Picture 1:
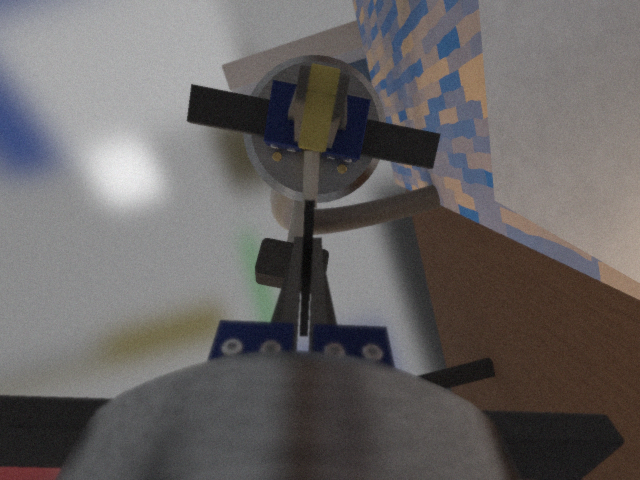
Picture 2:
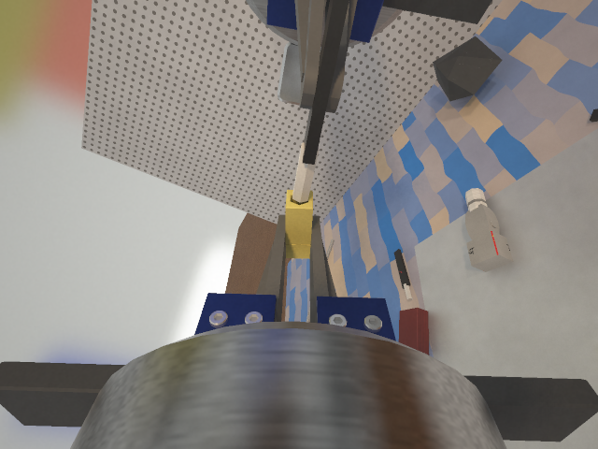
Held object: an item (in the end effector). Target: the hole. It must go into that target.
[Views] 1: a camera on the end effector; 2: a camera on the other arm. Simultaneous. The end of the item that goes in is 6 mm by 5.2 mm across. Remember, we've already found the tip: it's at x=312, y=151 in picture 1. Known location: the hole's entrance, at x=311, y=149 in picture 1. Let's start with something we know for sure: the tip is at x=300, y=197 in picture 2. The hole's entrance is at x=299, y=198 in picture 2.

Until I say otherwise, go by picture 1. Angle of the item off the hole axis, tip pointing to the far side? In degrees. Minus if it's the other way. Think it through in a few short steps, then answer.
Tip at x=312, y=151
50 mm back along its center line: x=305, y=287
If it were straight, that would be at x=288, y=286
The difference has a component of 0.0 px to the near side
At about 1.02 px/mm, that's 0.0 / 1.02 = 0.0 mm
Its tail end leans asin(0.0 / 50) = 0° that way
Answer: 0
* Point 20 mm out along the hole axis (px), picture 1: x=301, y=207
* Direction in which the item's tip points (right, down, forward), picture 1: [0.05, -0.97, -0.25]
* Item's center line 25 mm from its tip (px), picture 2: x=313, y=128
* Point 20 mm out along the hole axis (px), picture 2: x=301, y=144
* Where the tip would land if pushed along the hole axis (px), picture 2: x=300, y=198
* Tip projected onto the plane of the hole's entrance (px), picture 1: x=312, y=149

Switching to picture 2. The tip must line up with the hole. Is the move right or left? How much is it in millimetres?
0.2 mm left
